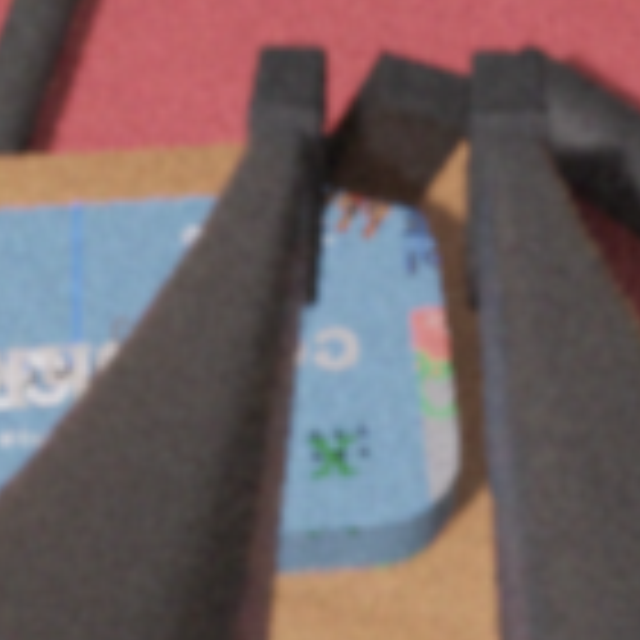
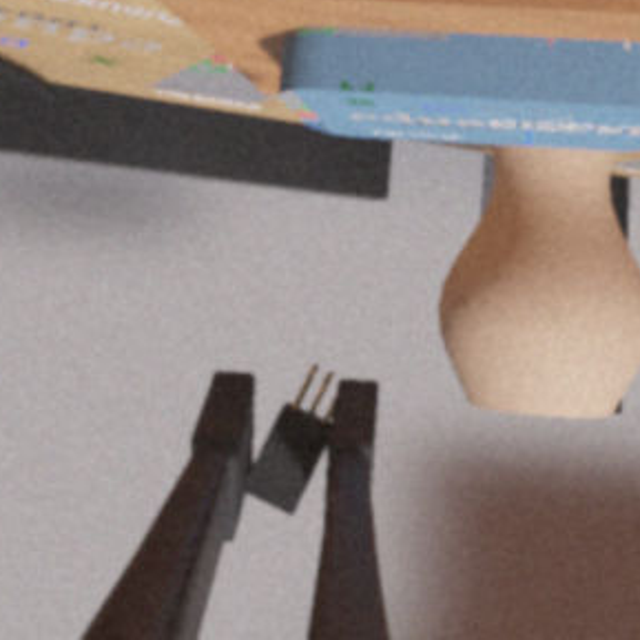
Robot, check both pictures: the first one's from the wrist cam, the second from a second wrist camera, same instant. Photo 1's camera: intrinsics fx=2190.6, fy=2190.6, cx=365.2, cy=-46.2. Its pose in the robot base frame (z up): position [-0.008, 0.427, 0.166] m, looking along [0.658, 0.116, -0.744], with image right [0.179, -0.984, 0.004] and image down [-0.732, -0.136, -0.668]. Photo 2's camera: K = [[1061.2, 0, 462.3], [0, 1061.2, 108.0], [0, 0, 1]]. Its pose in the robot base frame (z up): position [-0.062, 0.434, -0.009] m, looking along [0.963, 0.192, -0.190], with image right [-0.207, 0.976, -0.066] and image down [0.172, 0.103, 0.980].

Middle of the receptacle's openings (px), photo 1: [341, 442]
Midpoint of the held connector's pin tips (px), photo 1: [340, 217]
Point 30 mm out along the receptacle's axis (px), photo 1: [340, 285]
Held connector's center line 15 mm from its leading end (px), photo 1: [404, 123]
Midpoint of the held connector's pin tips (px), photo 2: [331, 372]
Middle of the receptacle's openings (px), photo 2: [355, 103]
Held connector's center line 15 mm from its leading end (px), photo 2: [285, 465]
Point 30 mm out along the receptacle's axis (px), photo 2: [339, 292]
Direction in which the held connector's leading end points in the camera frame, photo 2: [0.43, -0.89, 0.17]
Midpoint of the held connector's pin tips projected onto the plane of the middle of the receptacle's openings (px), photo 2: [354, 103]
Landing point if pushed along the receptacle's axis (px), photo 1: [342, 447]
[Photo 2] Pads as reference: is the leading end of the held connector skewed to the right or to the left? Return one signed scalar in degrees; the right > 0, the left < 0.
22
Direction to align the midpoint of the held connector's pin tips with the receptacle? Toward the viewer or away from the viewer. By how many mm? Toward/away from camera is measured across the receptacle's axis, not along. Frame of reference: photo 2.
0.6 mm away
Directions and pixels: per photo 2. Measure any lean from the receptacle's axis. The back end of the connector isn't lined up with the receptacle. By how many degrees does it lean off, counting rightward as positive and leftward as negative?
-22°
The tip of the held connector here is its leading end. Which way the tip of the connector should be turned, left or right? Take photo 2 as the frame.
It should be turned to the left.
